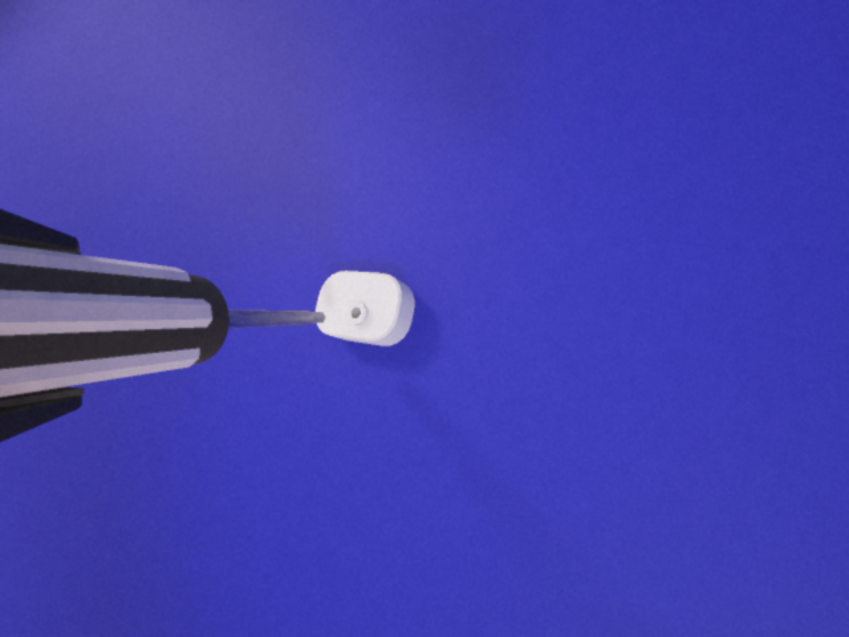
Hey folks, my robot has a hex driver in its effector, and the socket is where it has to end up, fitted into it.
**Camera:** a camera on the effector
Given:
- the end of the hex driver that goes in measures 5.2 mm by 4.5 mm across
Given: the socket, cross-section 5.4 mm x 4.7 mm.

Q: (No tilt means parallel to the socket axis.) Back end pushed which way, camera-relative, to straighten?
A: Away from the camera.
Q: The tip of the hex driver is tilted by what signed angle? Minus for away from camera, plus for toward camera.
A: -17°
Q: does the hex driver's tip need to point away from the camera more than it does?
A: no
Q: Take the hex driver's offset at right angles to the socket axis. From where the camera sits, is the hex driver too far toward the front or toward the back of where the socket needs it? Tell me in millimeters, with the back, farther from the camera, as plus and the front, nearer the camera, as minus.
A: +8.3 mm
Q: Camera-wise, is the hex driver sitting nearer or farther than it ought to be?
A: farther
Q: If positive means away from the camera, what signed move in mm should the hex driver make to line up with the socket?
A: -8.3 mm
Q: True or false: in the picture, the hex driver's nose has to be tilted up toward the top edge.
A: False
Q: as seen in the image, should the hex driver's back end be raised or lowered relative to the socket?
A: it should be raised.
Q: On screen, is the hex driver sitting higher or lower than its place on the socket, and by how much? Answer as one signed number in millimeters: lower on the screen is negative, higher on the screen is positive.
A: -6.8 mm
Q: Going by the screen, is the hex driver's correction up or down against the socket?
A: The correction is up on the screen.
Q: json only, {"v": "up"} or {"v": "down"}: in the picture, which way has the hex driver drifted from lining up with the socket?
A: {"v": "down"}
